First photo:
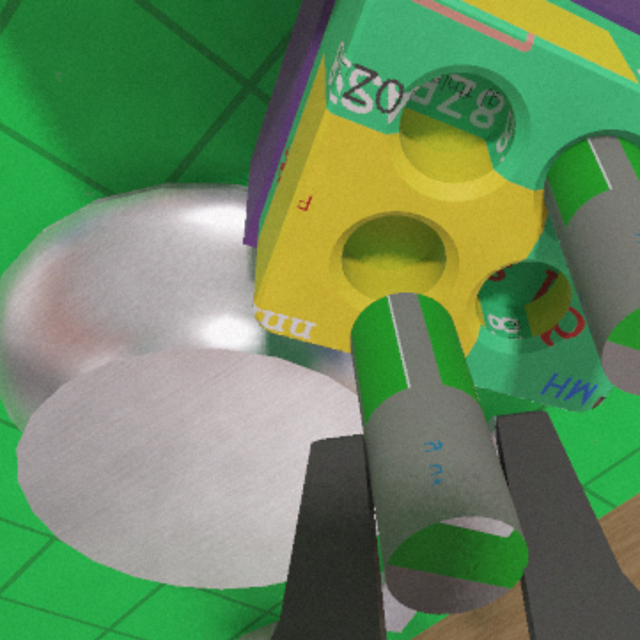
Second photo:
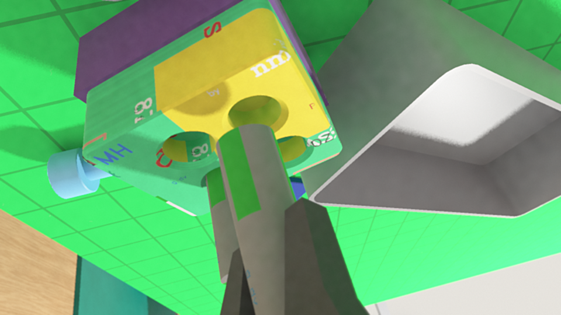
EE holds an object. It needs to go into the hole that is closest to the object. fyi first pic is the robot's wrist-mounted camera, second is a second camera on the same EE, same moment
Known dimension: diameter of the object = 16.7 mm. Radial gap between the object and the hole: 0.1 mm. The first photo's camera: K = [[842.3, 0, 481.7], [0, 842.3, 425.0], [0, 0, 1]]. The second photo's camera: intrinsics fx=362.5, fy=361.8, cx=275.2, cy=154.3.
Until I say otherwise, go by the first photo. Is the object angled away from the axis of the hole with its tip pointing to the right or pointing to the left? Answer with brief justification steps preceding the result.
Tip at (403, 338)
30 mm back along its center line: (433, 466)
If it were straight, that would be at (420, 486)
The difference has a component of 15.5 px to the right
At about 7.63 px/mm, that's 15.5 / 7.63 = 2.0 mm
Its tail end leans asin(2.0 / 30) = 4° that way, so its tip points to the left
So: Left
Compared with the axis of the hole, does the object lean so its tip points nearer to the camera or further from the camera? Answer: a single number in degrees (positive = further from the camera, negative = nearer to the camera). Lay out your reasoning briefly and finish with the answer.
Tip at (403, 338)
30 mm back along its center line: (433, 466)
If it were straight, that would be at (420, 486)
The difference has a component of 16.4 px nearer to the camera
At about 4.88 px/mm, that's 16.4 / 4.88 = 3.4 mm
Its tail end leans asin(3.4 / 30) = 7° that way, so its tip points further from the camera
So: 7
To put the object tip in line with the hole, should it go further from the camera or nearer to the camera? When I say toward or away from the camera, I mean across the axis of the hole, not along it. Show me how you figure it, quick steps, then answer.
The first photo: tip at (403, 338), hole at (395, 267)
The second photo: tip at (245, 141), hole at (255, 119)
Let g be the gap along the axis, d the offset away from the first photo's camera, and s the offset to the right in the first photo
s ≈ 0.0 mm
In the first photo it looks 11.0 mm out along the axis: 0.59 g + 0.81 d = 11.0
In the second photo it looks 5.1 mm out along the axis: 0.77 g - 0.45 d + 0.45 s = 5.1
Solving: g = 10.2 mm, d = 6.1 mm
So: Nearer
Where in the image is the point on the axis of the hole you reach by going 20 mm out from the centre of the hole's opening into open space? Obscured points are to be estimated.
(404, 350)
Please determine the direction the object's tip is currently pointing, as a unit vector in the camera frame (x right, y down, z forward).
[-0.20, -0.63, 0.75]
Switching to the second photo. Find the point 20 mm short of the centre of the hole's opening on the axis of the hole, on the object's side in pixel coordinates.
(270, 173)
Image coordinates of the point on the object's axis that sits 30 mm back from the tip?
(274, 244)
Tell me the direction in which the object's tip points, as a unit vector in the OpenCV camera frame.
[-0.27, -0.86, 0.44]
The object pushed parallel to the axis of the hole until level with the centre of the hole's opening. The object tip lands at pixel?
(239, 114)
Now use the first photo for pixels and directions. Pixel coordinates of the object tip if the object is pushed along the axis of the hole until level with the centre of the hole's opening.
(398, 298)
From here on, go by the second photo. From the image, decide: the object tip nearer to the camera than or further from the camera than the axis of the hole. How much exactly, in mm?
Nearer, 4.2 mm
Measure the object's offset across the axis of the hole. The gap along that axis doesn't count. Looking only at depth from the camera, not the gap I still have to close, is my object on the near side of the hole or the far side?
It's on the near side.
